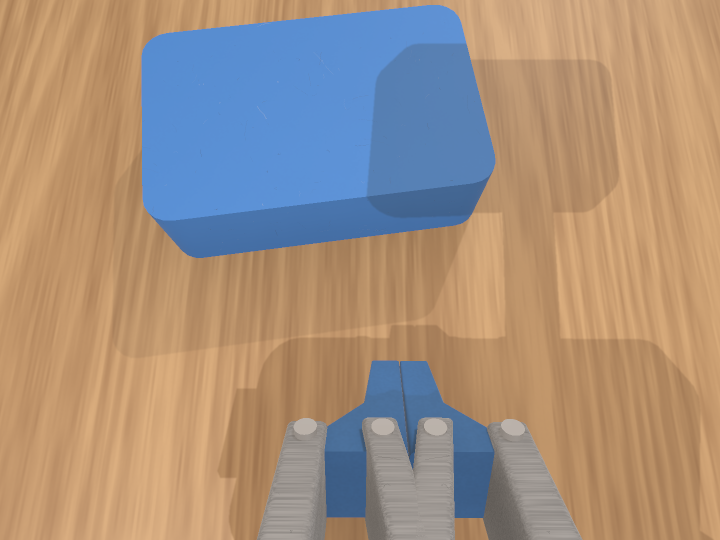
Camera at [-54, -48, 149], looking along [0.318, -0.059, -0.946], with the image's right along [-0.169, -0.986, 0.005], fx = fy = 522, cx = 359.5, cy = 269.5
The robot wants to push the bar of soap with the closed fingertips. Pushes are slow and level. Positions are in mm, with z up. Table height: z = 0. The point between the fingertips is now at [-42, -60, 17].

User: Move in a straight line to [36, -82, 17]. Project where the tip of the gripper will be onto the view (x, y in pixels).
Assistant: [418, 113]

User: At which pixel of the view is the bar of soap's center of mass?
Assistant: [315, 132]

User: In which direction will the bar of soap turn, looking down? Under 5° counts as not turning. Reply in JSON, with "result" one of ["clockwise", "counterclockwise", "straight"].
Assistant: {"result": "counterclockwise"}

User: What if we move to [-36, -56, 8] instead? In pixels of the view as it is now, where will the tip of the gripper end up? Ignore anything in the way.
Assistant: [378, 371]
